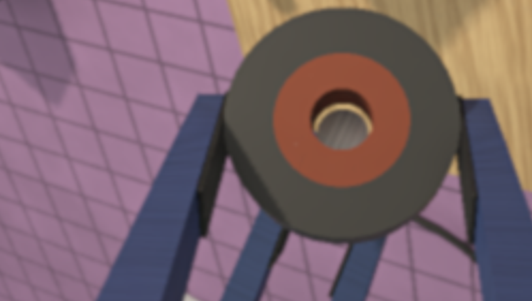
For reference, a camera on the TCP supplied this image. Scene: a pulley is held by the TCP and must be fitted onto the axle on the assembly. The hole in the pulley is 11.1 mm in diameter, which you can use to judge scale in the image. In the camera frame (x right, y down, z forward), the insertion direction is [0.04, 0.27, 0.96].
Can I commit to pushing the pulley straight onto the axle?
Yes. It's lined up and straight, so push it straight on.
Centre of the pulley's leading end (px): (342, 133)
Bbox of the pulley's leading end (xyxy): [232, 27, 453, 244]
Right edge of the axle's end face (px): (368, 133)
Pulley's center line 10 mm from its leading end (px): (341, 121)
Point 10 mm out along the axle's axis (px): (341, 122)
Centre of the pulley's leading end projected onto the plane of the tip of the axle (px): (343, 134)
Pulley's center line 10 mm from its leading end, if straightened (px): (341, 121)
